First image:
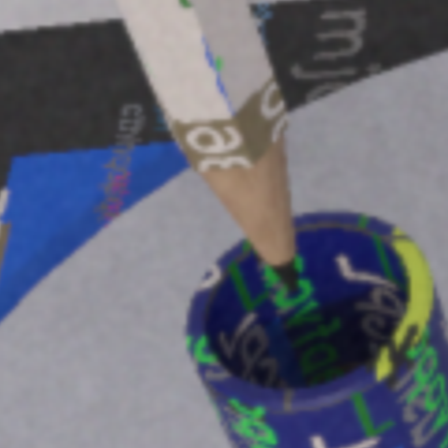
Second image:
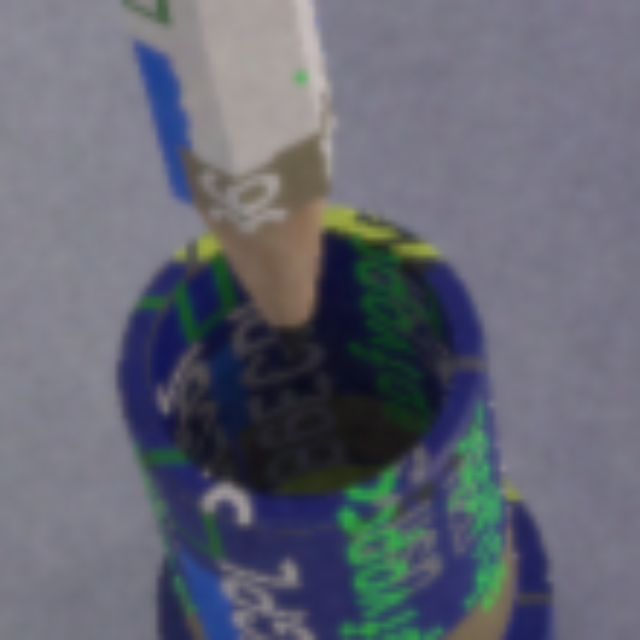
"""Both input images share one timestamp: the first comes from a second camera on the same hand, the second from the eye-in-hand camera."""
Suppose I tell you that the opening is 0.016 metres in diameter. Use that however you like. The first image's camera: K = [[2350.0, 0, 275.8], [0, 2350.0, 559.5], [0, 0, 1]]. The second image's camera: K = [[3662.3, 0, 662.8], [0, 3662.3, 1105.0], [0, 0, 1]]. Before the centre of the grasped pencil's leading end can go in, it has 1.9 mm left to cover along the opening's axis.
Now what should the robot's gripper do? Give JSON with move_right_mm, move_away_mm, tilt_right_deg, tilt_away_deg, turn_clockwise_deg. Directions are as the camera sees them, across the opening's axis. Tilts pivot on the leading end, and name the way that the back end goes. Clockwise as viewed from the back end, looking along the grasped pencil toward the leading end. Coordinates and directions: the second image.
{"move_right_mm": 0.1, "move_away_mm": 0.5, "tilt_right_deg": 0, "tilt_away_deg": 0, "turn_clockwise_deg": 0}
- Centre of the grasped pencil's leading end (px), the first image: (293, 288)
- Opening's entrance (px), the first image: (306, 304)
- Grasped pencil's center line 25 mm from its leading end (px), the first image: (198, 45)
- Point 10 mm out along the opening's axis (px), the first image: (271, 214)
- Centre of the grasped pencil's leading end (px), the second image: (296, 349)
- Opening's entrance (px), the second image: (300, 360)
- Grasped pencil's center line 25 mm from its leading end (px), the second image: (230, 53)
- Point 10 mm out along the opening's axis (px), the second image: (276, 253)
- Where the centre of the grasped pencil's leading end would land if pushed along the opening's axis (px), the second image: (300, 368)
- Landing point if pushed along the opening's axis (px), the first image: (299, 304)
